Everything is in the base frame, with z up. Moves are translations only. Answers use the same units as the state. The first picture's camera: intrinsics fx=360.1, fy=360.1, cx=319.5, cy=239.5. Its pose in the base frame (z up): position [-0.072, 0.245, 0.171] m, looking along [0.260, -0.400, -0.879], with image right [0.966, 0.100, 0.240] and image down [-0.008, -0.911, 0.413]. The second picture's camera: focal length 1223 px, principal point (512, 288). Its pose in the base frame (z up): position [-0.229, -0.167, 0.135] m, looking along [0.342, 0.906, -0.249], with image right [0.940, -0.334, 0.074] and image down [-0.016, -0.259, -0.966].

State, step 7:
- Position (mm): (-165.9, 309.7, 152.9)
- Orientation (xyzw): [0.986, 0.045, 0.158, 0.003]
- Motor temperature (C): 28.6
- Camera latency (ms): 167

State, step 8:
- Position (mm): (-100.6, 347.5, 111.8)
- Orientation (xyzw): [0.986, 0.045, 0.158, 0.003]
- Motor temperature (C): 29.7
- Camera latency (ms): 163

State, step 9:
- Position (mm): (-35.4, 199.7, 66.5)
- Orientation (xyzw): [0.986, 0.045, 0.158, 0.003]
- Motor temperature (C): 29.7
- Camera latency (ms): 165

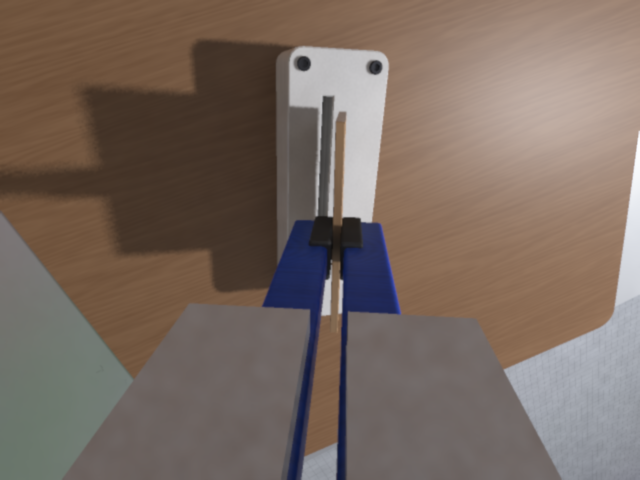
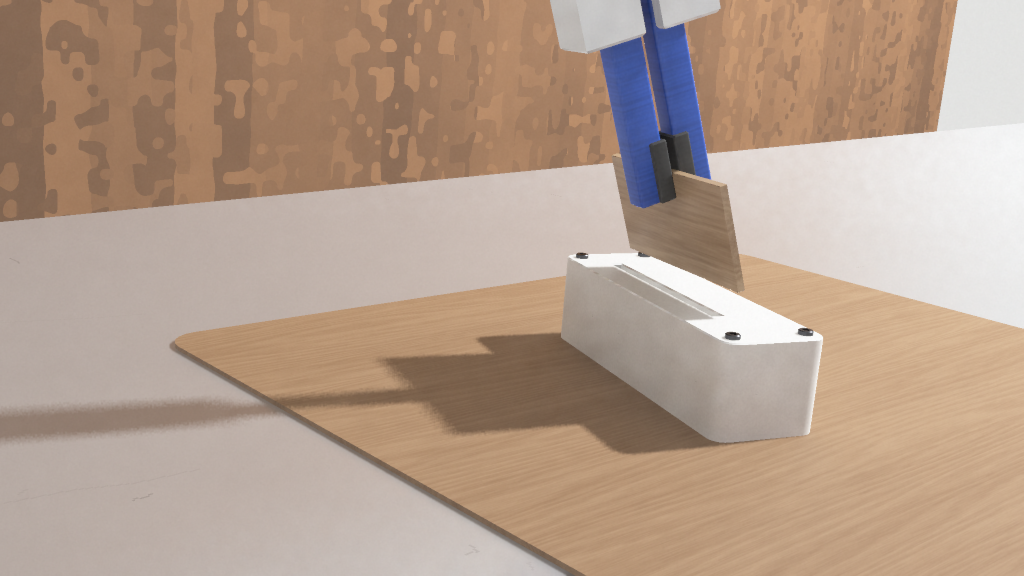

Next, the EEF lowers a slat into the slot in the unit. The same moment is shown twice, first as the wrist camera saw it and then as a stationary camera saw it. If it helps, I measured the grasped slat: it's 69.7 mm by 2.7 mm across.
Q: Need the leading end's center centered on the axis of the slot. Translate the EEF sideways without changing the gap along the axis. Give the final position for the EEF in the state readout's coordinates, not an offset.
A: (-40.4, 203.3, 66.5)

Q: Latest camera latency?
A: 165 ms
